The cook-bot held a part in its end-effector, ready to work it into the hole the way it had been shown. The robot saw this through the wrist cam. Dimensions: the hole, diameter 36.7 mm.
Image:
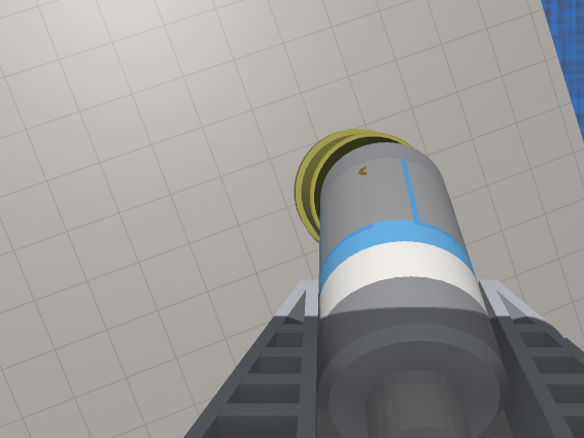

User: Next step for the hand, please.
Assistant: Tilt the part's back end 7.7° right and 27.2° up in the image, pivoting on its leading end. Shift the part 1 mm down in the image. Then push it straight in.
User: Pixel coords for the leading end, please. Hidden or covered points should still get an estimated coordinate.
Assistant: (382, 195)
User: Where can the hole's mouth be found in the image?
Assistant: (373, 196)
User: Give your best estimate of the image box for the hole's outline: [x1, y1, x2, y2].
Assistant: [314, 136, 430, 255]
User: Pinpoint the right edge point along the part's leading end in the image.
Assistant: (436, 198)
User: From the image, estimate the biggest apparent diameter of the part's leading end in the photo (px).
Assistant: 110
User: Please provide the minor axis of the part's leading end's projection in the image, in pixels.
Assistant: 93
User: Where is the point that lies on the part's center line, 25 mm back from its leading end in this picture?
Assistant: (390, 246)
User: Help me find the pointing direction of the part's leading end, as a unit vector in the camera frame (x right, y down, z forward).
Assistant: [0.00, -0.51, 0.86]
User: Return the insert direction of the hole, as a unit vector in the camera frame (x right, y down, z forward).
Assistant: [-0.15, -0.06, 0.99]
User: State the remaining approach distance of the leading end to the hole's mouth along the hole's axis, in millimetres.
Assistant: Unclear from nearly end-on: about 0 to 18 mm. A side view would help.
